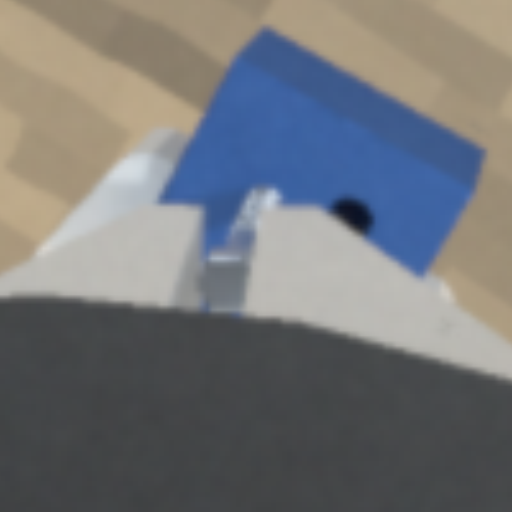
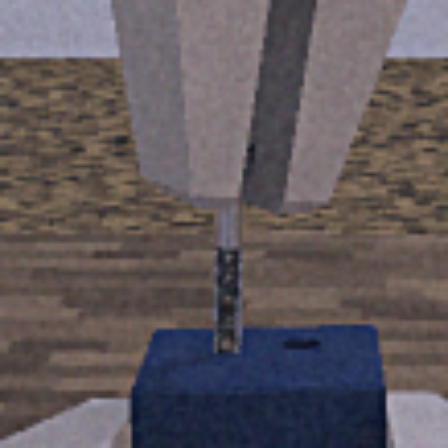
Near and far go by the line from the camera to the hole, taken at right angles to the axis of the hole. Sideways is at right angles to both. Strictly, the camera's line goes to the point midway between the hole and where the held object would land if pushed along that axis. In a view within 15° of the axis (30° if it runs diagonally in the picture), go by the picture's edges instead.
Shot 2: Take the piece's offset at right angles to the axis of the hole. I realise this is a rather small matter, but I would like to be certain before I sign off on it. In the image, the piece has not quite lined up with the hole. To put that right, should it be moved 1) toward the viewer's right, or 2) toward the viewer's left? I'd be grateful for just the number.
1
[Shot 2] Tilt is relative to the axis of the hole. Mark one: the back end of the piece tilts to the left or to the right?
right
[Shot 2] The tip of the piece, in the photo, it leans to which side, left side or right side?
left
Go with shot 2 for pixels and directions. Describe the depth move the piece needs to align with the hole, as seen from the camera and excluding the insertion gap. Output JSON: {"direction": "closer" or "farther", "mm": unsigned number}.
{"direction": "farther", "mm": 2.1}
